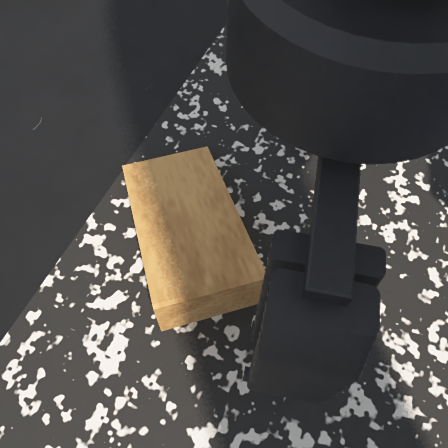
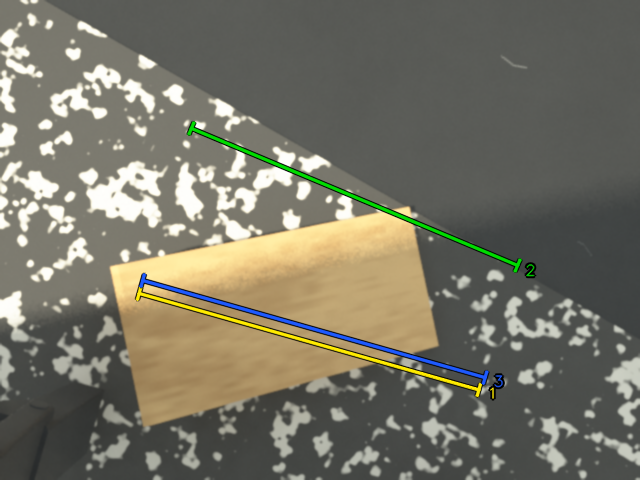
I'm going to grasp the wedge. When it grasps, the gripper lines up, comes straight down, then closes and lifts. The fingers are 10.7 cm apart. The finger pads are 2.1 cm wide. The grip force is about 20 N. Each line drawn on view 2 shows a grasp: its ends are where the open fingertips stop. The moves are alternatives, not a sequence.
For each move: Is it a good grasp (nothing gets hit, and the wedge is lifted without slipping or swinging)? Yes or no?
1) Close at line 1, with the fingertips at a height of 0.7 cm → No
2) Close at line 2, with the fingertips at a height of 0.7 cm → No
